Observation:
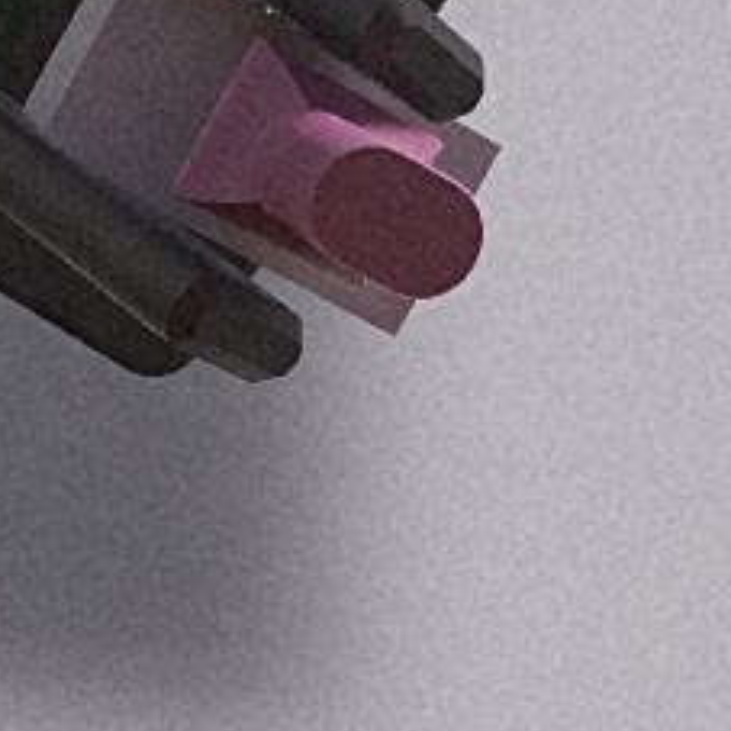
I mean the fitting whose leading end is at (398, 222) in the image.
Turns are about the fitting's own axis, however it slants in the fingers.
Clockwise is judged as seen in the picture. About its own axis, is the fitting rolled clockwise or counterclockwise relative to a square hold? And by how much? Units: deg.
6° counterclockwise
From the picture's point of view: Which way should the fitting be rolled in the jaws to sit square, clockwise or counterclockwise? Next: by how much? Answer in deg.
6° clockwise
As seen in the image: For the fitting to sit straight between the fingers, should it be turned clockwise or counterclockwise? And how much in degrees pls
6° clockwise
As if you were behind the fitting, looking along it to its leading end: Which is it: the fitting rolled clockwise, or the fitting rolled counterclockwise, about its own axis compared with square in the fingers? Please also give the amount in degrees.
6° clockwise
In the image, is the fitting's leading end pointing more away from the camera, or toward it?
toward
